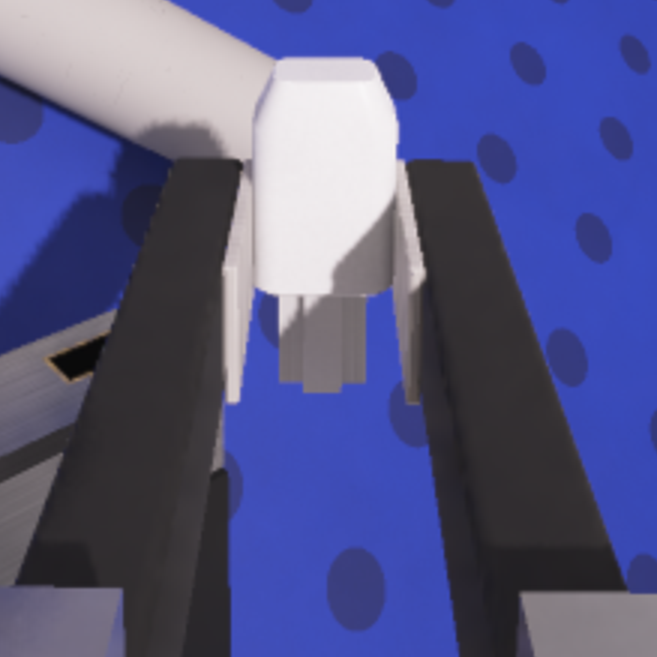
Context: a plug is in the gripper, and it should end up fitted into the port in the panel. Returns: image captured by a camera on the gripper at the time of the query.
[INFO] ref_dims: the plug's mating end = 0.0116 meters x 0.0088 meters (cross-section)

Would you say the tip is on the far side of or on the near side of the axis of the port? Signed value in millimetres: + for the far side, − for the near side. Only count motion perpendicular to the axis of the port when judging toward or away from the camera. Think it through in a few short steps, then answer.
Tip at [322, 369], port at [96, 353]
Gap along the axis ≈ 1.8 mm
Pushed straight in, it lands at [322, 381]
Its miss has a component of 42.3 px to the near side
Scale that way ≈ 4.22 px/mm
Offset = 42.3 / 4.22 = 10.0 mm
So: -10.0
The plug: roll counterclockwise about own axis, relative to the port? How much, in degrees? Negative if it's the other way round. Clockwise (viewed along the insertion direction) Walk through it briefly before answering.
Across its tip, its midline runs from [280, 369] to [364, 370]
Matched to the port, that would run from [290, 386] to [353, 353]
So it's rolled about 42° clockwise
So: -42
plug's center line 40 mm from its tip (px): [324, 94]
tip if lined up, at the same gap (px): [95, 342]
